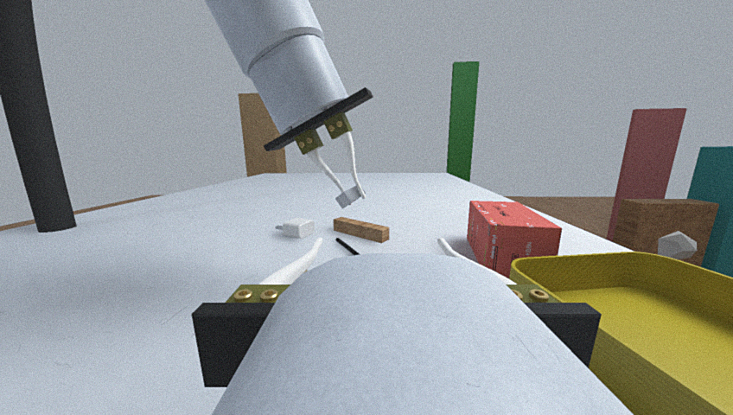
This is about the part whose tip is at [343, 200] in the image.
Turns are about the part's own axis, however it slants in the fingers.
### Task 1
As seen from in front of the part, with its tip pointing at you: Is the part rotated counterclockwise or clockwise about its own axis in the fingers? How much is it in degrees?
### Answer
Counterclockwise, 11 deg
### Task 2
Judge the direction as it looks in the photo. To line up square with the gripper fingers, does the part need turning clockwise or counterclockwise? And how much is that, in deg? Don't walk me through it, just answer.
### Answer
Clockwise, 11 deg
